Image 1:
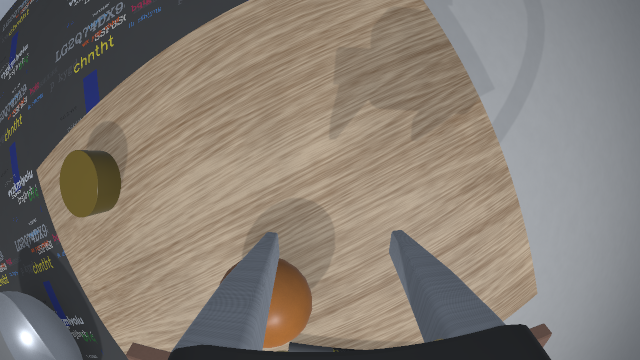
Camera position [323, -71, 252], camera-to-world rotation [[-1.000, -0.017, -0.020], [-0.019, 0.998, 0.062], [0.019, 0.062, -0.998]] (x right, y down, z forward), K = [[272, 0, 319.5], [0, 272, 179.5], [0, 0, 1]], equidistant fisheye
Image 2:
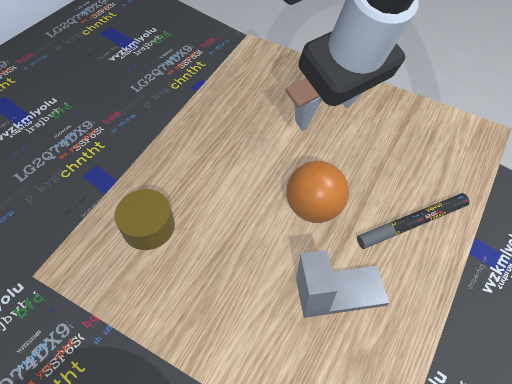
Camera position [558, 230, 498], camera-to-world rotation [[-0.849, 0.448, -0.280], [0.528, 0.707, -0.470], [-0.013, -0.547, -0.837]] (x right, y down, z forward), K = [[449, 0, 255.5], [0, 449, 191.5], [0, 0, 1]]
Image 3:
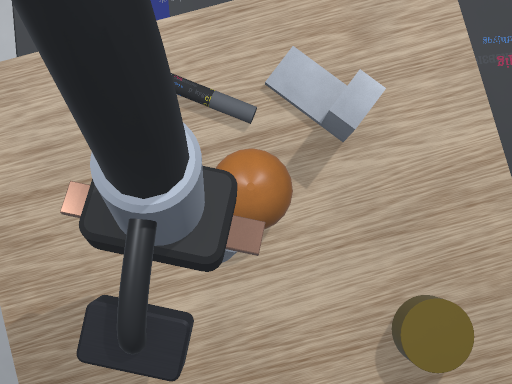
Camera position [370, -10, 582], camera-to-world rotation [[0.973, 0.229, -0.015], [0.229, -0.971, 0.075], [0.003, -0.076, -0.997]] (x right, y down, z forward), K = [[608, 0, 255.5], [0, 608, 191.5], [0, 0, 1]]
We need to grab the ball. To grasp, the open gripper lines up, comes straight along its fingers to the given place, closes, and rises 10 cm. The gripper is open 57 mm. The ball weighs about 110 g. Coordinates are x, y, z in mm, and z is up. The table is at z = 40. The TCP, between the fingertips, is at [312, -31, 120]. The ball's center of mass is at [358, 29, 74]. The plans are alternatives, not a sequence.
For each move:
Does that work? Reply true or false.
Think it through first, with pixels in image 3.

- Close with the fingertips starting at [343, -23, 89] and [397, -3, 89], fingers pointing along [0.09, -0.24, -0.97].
Open fingertips: [218, 246] and [288, 238]
Their height above the table: 49 mm
Way in: clear.
Between the pads: nothing. They close 4 mm to the side of it.
Answer: false

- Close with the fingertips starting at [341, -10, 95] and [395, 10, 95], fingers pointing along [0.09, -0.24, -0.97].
Open fingertips: [219, 230] and [290, 222]
Their height above the table: 55 mm
Way in: clear.
The fingers overlap it by 10 mm from their tips.
They meet a corner or a slope.
That's too steep for friction to hold.
Answer: false
